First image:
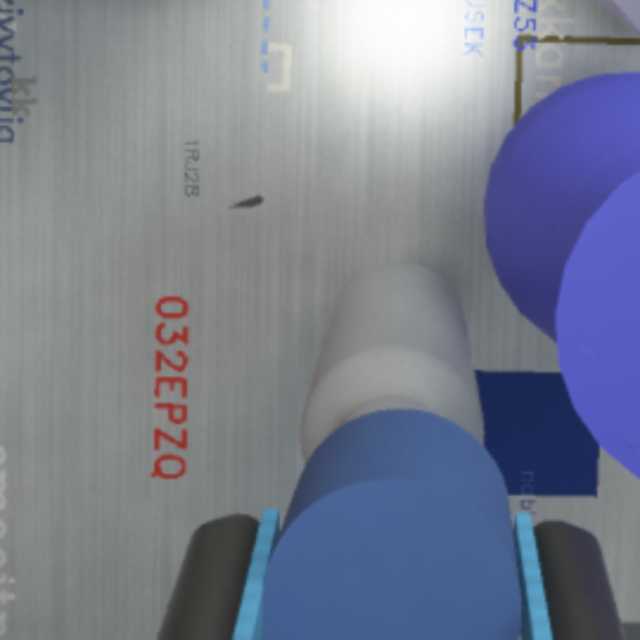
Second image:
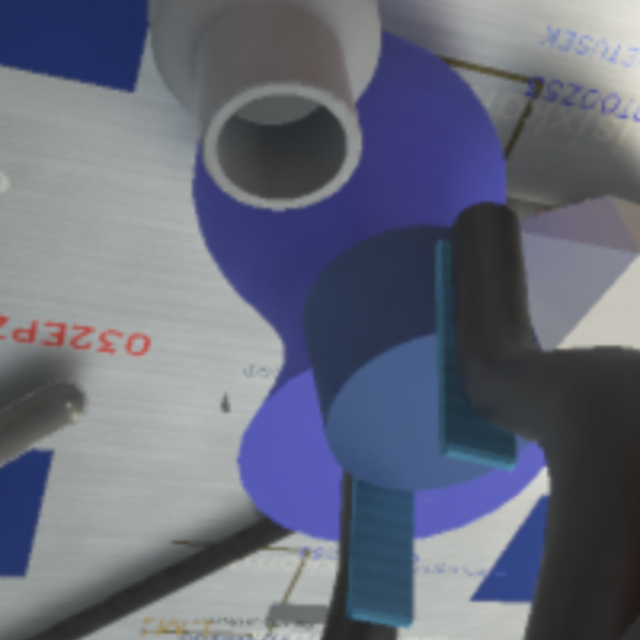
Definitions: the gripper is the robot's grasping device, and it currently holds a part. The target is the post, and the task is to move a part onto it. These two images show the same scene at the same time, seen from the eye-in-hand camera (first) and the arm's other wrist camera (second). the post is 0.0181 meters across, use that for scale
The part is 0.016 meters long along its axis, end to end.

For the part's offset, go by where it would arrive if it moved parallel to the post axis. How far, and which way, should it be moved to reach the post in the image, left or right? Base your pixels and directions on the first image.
1.5 mm left

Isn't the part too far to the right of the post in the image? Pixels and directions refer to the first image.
Yes

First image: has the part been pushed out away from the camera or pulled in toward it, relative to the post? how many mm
pulled in toward the camera, 12.4 mm

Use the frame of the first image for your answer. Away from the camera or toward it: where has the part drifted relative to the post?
Toward it

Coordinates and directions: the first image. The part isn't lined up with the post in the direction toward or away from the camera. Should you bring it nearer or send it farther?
Farther

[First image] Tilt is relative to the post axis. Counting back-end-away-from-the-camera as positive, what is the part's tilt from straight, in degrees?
-2 degrees

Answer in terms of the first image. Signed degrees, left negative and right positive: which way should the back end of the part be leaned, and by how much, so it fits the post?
+3°

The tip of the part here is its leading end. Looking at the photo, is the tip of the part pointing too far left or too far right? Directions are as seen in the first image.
It's pointing too far right.
